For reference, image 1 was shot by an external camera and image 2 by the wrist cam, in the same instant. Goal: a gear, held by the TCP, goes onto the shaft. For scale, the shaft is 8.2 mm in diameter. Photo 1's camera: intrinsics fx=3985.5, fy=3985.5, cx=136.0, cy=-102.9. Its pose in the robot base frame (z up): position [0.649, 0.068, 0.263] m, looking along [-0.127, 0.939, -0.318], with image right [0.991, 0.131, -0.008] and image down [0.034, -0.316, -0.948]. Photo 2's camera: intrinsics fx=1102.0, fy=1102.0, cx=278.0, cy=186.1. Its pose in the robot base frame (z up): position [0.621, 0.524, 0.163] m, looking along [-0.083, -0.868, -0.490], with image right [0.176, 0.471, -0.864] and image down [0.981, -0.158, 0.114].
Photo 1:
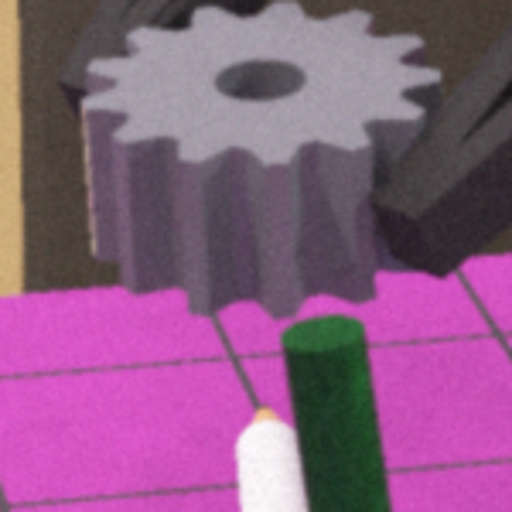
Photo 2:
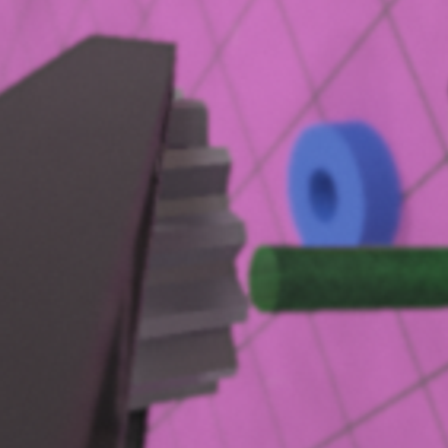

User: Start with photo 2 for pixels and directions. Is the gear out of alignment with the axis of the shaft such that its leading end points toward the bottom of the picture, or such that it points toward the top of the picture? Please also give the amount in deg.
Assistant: up, 7 deg

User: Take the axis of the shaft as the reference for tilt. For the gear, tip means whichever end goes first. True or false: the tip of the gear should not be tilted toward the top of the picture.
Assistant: True

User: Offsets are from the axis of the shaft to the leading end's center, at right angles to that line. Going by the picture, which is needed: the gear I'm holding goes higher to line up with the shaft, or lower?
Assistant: lower

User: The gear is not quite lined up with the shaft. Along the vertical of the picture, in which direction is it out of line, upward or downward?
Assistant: Upward

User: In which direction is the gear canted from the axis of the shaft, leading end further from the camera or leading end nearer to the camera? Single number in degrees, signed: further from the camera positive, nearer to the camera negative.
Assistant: -5

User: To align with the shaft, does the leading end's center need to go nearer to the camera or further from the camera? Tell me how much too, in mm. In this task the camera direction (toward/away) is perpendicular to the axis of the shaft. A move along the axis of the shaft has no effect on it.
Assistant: further, 2.2 mm

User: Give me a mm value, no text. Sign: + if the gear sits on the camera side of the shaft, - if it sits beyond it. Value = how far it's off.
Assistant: 2.2
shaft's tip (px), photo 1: [322, 332]
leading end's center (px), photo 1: [268, 230]
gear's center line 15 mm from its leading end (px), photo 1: [260, 89]
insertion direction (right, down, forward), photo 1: [0.15, 0.94, 0.30]
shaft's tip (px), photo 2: [262, 279]
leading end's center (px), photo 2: [192, 240]
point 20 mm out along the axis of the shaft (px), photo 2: [95, 280]
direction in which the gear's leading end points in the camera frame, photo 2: [0.91, -0.09, 0.39]
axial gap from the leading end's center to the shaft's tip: 9.8 mm
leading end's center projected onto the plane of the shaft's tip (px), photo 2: [271, 241]
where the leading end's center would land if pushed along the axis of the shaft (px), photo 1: [283, 325]

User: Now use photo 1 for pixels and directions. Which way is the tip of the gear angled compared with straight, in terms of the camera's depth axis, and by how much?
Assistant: Away from the camera, 7°

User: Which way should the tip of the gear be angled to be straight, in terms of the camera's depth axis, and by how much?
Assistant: Toward the camera, 7°
